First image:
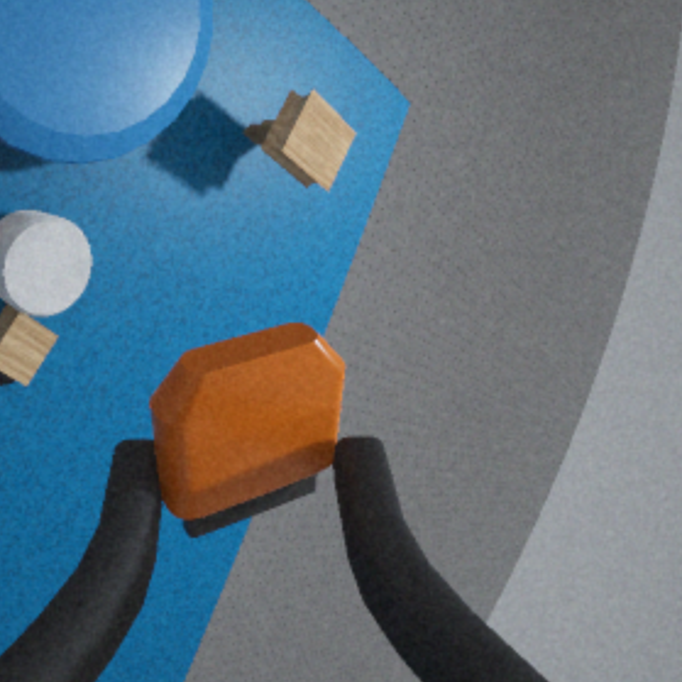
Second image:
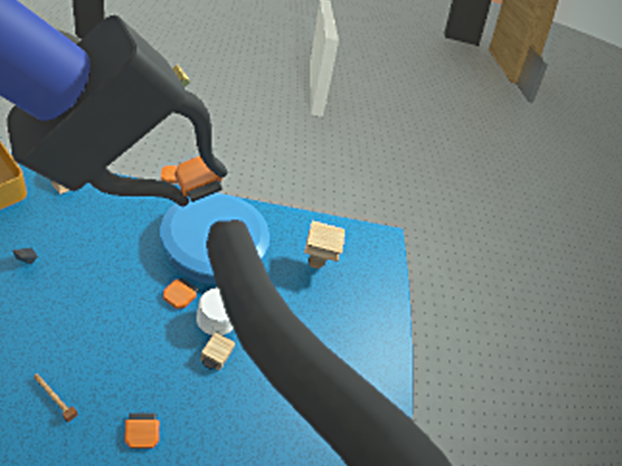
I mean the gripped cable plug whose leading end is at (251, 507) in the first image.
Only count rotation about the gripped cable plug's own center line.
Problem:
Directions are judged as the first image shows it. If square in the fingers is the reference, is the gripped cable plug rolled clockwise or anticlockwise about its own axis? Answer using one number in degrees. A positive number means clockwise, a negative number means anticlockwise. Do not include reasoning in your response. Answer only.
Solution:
-26

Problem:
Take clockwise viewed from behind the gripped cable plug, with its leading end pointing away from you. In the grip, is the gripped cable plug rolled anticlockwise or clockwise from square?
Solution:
anticlockwise

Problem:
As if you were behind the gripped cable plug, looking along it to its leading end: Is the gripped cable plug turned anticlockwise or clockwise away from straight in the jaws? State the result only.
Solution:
anticlockwise

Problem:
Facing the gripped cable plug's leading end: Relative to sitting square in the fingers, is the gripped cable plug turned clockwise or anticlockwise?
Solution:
clockwise
